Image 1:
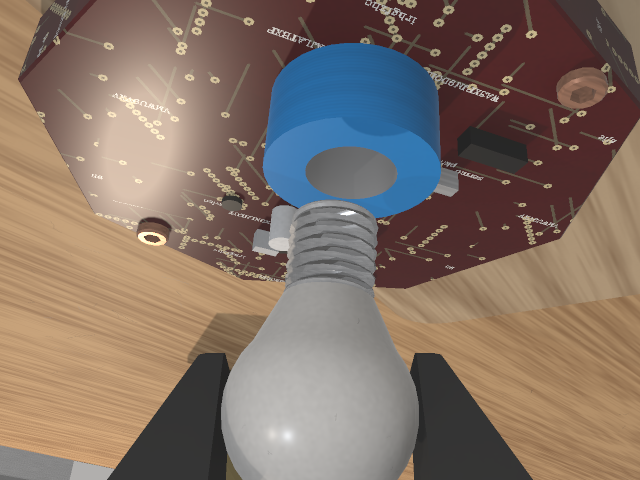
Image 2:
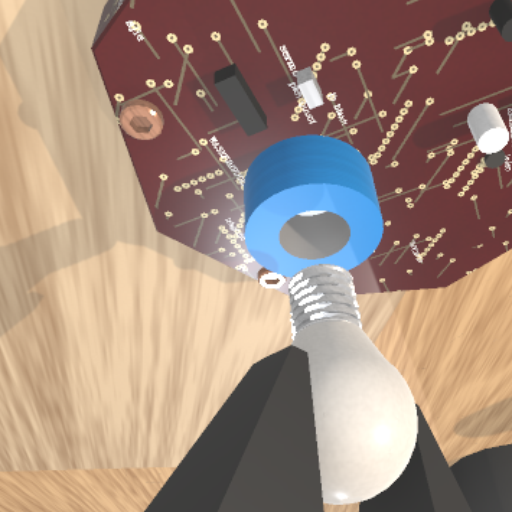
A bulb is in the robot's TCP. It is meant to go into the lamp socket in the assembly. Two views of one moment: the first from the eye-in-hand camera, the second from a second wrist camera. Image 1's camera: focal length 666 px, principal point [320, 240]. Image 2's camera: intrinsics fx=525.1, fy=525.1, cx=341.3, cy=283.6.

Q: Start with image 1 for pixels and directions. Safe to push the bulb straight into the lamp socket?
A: Not yet. Move the bulb 2.0 mm right and 1.8 mm away from the camera. Then push it straight in.
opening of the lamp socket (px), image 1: [351, 174]
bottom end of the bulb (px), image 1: [334, 220]
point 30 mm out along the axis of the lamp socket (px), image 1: [341, 375]
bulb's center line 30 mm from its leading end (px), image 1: [317, 446]
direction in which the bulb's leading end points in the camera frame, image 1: [0.08, -0.88, 0.48]
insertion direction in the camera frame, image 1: [0.06, -0.87, 0.48]
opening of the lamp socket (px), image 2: [314, 236]
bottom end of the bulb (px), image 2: [320, 283]
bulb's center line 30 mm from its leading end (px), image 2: [343, 446]
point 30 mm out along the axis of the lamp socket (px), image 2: [333, 382]
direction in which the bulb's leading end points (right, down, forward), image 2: [-0.14, -0.79, 0.59]
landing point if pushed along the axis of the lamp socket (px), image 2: [315, 245]
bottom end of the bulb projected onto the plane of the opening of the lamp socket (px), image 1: [337, 166]
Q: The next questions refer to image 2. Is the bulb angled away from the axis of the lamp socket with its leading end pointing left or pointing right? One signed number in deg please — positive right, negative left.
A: -1
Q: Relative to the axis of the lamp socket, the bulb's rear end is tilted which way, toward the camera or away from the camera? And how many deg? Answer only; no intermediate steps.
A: away, 1°
